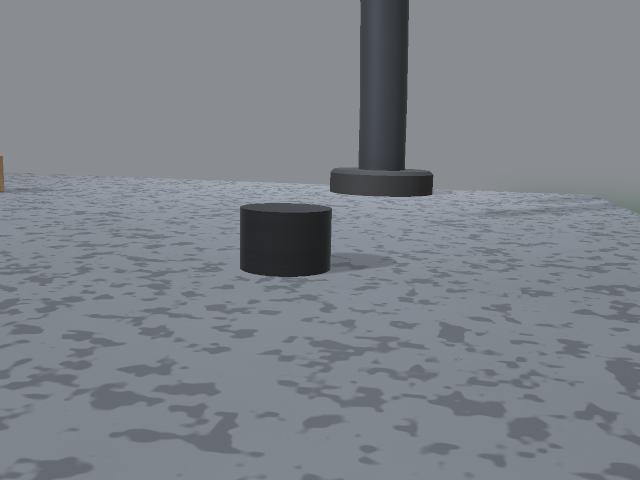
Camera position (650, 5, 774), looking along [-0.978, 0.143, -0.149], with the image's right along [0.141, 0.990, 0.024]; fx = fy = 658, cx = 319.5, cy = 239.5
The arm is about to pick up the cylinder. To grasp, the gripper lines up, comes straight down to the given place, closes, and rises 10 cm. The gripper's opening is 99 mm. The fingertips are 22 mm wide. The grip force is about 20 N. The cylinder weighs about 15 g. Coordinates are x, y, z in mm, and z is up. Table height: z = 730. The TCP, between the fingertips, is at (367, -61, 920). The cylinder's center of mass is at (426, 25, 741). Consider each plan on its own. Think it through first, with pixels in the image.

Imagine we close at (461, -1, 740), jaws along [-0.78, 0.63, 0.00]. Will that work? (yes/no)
Open fingertips: (58, 286) and (299, 236)
Their height above the table: 10 mm
Way in: a finger hits the cylinder at (326, 209).
Answer: no

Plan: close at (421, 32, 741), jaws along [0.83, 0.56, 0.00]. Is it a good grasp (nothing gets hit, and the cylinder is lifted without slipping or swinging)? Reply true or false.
Open fingertips: (225, 219) and (412, 254)
Their height above the table: 11 mm
Way in: clear.
The fingers overlap it by 10 mm from their tips.
Width at the pads: 31 mm
Once gripped, the pads press on it head-on.
Weight: about 15 g
Center of mass: (285, 237), 7 mm horizontally from the middle of where it's gripped
The pads can hold that.
Answer: true
